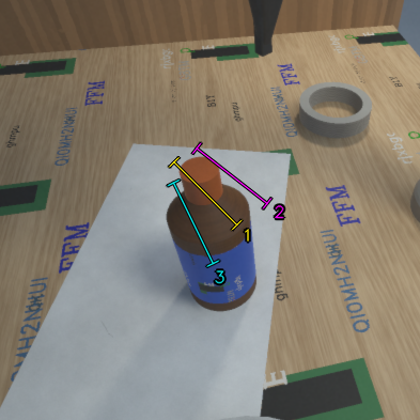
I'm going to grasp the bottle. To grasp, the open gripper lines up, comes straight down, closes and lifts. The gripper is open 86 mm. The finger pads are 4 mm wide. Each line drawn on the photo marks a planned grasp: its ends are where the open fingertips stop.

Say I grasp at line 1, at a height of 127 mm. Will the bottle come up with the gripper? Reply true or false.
true
